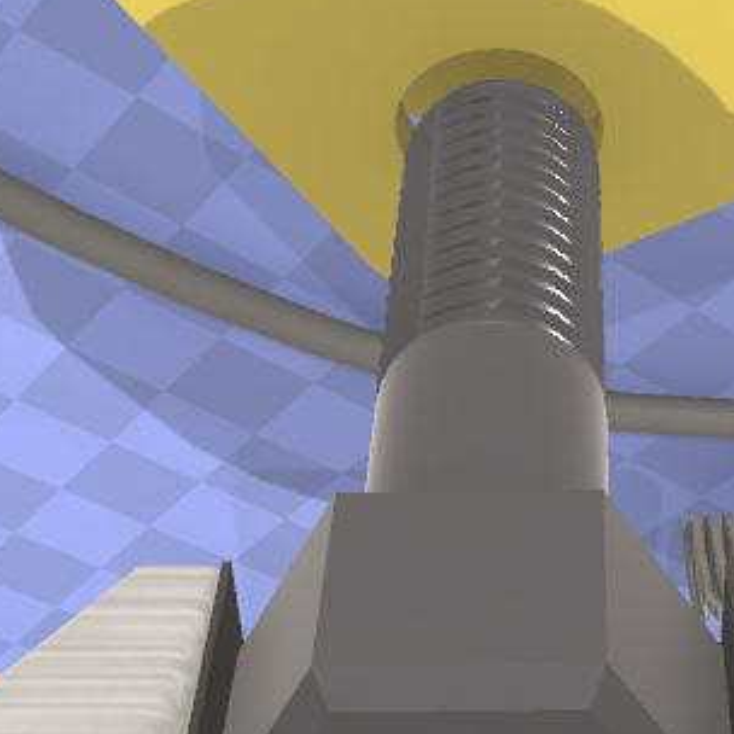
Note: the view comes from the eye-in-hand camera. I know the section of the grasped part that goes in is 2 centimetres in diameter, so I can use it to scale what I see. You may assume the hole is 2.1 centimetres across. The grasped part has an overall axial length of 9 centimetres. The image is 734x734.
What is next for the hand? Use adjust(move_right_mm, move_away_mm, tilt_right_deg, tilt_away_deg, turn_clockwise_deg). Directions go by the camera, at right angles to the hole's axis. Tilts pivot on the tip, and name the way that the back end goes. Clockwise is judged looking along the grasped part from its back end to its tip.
adjust(-0.4, -2.2, 1, 15, 0)
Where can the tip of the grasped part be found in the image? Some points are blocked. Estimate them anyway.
(503, 164)
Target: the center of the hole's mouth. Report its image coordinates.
(499, 130)
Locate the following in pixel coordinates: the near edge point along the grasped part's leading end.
(505, 81)
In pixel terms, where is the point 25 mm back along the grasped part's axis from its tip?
(496, 302)
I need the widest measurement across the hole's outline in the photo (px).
208
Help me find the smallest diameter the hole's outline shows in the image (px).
156
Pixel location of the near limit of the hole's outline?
(500, 48)
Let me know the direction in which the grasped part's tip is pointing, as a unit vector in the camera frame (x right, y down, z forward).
[0.00, -0.67, 0.75]
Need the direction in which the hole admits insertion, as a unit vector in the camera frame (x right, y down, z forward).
[0.00, -0.83, 0.55]
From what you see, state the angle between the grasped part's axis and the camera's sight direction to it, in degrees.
29
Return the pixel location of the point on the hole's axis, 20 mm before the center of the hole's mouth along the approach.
(496, 278)
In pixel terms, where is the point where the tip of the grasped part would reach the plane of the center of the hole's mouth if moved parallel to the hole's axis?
(503, 147)
